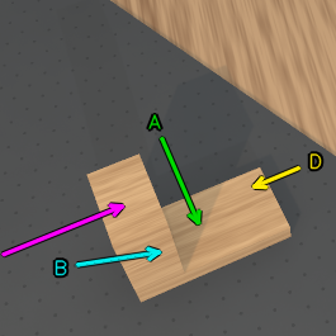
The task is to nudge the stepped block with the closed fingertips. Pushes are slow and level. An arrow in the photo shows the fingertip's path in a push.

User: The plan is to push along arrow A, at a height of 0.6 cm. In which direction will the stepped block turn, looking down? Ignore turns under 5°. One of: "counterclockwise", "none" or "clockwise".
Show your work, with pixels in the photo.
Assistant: The push goes from (162, 138) to (198, 222).
In the photo, it goes mostly down.
The center of mass is at (164, 228). Projected to the push's height, it's at (170, 245).
The push's line passes right of the center of mass.
Pushing down, right of the center of mass, turns it clockwise.
Answer: clockwise
